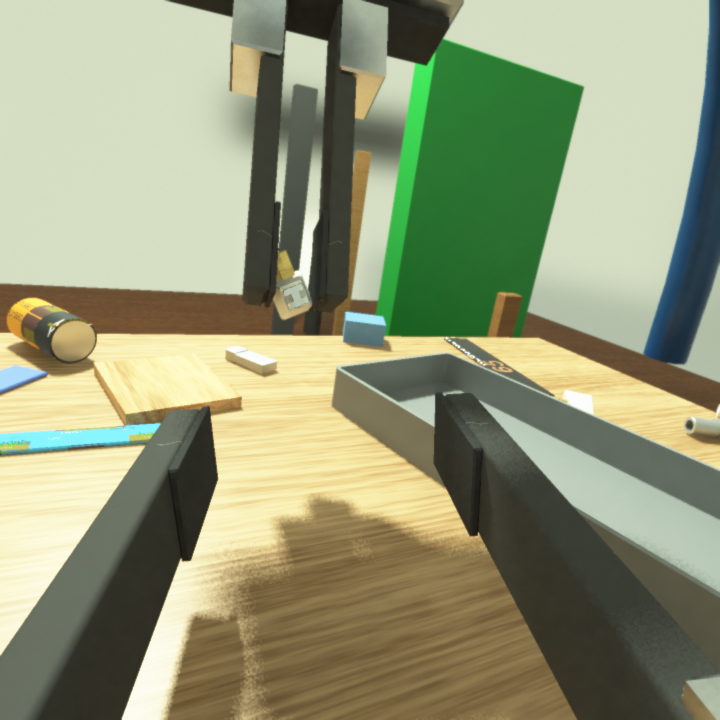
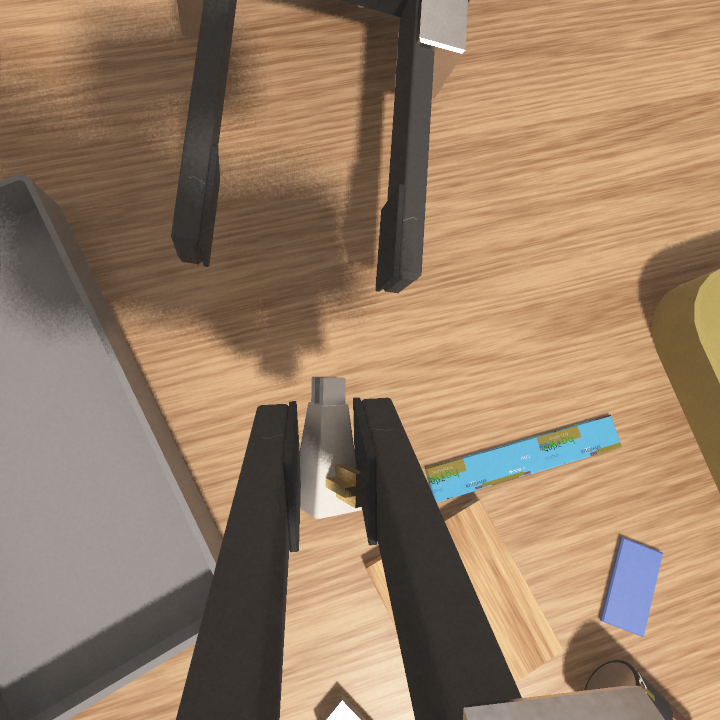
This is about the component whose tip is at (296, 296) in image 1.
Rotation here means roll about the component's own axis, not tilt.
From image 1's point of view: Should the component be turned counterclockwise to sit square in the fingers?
no

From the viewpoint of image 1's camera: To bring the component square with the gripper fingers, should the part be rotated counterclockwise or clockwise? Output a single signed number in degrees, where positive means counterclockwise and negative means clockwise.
-27.4

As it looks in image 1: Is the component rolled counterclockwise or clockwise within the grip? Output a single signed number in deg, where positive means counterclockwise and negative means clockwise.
27.4

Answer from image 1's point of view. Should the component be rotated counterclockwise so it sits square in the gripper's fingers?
no
